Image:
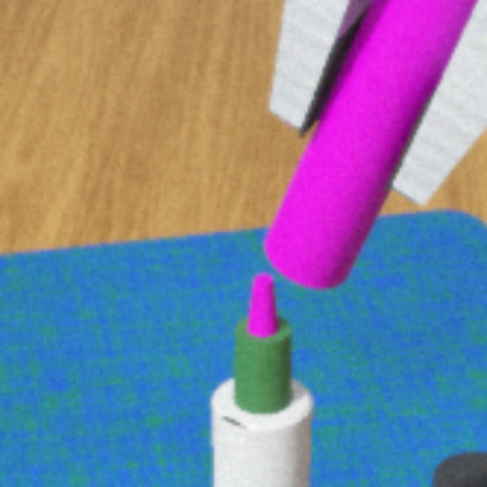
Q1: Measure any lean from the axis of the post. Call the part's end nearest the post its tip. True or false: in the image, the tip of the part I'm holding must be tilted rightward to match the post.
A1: True
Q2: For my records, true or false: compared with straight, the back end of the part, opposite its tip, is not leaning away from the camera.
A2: True
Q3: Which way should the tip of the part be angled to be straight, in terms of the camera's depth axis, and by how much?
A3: Toward the camera, 9.7°
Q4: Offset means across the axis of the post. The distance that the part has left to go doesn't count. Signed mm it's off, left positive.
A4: -6.4 mm
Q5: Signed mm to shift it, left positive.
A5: 6.4 mm
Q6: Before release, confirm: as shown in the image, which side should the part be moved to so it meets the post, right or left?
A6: Left
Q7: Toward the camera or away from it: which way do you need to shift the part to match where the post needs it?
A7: Away
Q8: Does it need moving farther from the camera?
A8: Yes.
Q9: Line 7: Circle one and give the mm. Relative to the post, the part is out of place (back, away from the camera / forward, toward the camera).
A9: Forward, toward the camera, 1.5 mm
